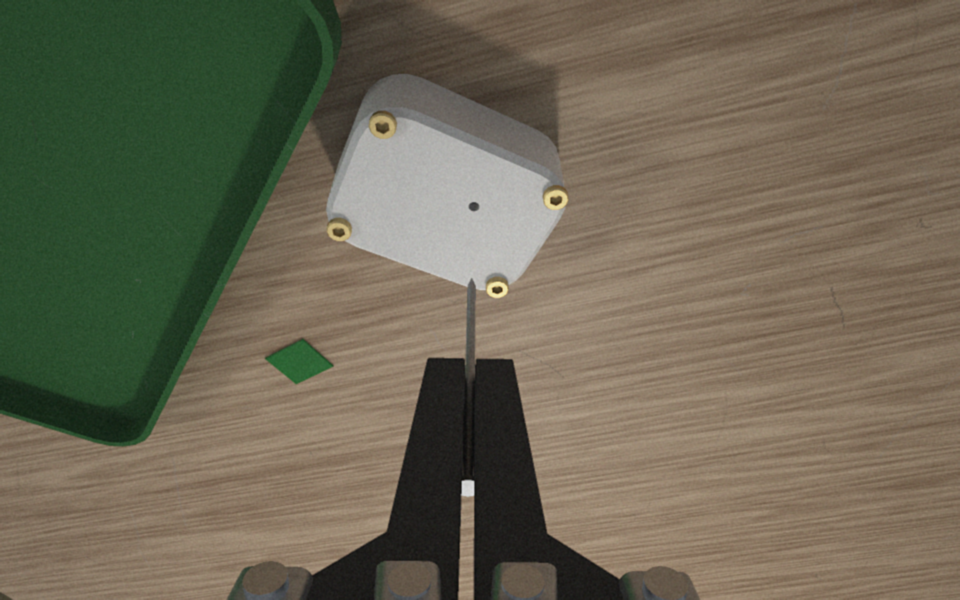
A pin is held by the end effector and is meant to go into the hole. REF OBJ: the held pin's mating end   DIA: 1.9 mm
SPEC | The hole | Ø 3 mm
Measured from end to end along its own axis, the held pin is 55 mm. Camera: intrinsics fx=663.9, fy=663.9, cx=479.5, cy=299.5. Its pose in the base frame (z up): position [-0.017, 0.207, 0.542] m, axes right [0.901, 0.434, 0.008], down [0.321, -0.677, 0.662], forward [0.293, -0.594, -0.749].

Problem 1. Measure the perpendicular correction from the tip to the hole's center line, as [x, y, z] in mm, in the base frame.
[1.8, -2.6, 0.0]
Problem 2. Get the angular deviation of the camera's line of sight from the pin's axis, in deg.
36.7 deg
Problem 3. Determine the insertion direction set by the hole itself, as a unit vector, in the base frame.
[0.00, 0.00, -1.00]
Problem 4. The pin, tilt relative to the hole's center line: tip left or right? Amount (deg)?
Right, 0.5 deg
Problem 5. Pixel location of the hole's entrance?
(474, 206)
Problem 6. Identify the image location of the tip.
(471, 278)
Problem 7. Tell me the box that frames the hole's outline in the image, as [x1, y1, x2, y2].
[468, 201, 479, 211]
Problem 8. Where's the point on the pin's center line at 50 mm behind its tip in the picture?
(468, 462)
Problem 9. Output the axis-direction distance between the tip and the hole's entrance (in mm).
33.2 mm
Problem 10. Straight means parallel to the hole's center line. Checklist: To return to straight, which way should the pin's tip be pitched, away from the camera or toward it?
The tip should be pitched 2.9° toward the camera.
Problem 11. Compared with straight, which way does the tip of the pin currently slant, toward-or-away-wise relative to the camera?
Away from the camera
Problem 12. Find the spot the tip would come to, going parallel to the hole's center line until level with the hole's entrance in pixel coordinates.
(471, 196)
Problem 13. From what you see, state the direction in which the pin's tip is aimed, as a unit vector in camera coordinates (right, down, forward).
[0.00, -0.62, 0.78]
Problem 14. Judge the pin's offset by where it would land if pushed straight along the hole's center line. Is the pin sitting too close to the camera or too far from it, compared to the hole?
Too close
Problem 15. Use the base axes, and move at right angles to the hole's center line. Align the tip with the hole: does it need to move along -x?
No
